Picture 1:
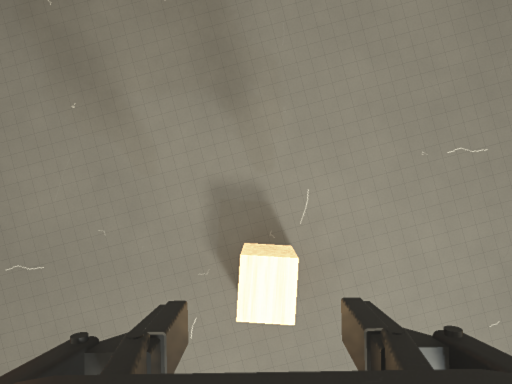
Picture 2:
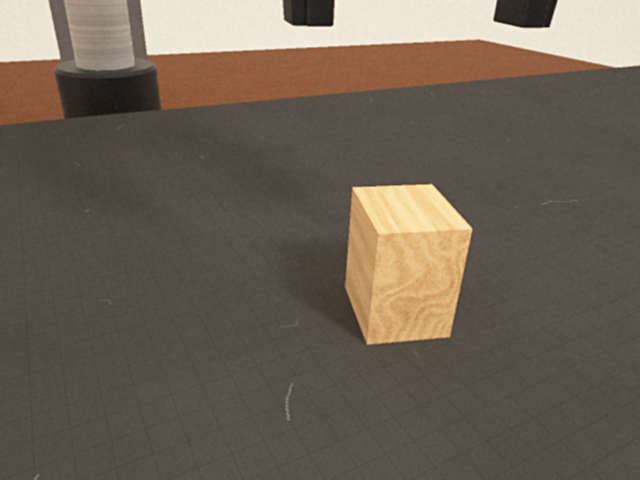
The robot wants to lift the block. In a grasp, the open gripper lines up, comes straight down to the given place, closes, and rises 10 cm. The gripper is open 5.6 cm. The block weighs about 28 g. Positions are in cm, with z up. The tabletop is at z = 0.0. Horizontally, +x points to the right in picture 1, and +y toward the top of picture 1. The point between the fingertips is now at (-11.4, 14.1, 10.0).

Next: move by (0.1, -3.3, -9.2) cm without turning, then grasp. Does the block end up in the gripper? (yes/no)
no

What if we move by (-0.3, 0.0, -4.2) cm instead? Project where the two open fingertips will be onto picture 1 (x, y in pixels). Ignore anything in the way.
(198, 291) and (314, 289)

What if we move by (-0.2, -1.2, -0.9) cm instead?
(188, 344) and (331, 342)

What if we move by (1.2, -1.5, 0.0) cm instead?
(221, 362) and (375, 360)
